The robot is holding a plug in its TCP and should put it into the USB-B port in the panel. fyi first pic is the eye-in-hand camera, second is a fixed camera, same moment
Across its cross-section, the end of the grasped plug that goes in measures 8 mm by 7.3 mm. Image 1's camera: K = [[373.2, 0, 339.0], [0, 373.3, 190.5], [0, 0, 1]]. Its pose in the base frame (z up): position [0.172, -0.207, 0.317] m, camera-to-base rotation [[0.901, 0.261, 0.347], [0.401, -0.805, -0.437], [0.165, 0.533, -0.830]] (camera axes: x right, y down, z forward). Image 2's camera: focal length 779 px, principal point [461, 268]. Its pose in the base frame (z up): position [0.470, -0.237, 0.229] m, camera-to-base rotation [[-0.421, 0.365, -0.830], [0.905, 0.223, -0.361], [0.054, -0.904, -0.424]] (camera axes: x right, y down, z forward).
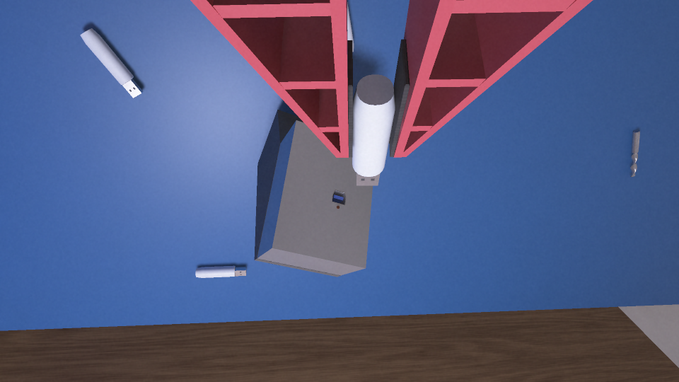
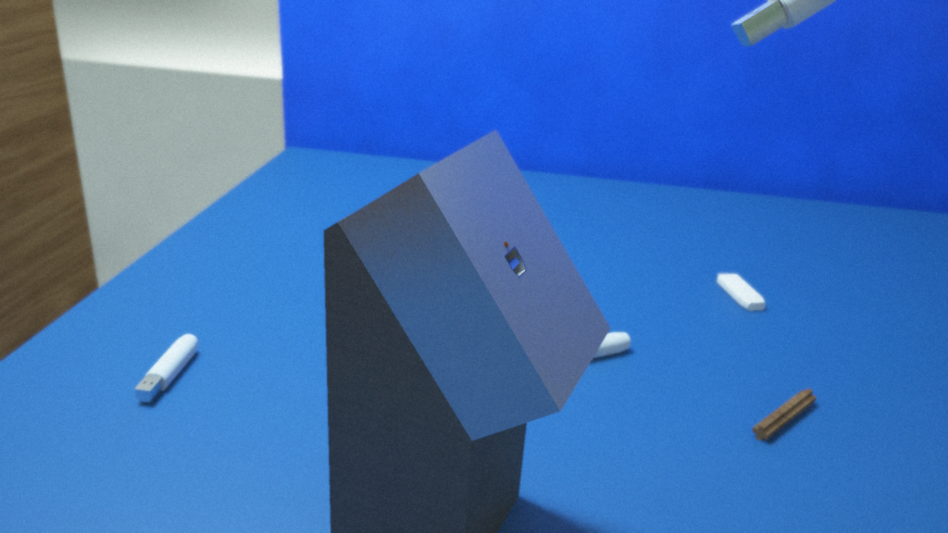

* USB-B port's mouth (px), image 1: [339, 197]
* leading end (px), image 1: [366, 176]
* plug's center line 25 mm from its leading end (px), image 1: [370, 143]
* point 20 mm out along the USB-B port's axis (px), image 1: [353, 186]
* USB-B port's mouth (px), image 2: [516, 262]
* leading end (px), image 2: [741, 35]
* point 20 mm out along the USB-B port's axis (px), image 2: [567, 238]
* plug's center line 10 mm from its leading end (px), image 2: [772, 16]
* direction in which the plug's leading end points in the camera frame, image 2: [-0.85, 0.51, 0.12]
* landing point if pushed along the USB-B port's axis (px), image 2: [503, 169]
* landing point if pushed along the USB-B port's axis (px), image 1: [294, 229]
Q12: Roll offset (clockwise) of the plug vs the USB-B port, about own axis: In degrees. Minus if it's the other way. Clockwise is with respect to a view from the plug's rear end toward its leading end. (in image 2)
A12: -6
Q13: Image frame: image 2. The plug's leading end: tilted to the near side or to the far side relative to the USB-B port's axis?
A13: near side
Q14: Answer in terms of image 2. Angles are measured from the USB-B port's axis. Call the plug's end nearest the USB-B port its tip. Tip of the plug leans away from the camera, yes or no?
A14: No
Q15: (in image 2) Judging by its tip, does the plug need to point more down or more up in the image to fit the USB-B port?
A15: up
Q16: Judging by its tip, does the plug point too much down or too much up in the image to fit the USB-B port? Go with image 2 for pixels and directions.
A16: down
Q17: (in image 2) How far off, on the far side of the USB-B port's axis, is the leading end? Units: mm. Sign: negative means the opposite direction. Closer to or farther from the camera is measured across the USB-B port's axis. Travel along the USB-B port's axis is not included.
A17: 22
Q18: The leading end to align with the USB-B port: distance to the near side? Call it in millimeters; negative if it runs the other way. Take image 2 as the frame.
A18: 22
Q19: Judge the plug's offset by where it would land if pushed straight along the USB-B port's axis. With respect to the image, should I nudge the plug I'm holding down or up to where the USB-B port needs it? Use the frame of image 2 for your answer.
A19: down
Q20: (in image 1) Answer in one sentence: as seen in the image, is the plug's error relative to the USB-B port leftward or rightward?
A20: Its error is leftward.
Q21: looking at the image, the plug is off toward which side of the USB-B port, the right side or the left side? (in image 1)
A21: the left side
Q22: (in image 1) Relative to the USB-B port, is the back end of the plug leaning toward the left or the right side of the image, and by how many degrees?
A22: Toward the left side, 26 degrees
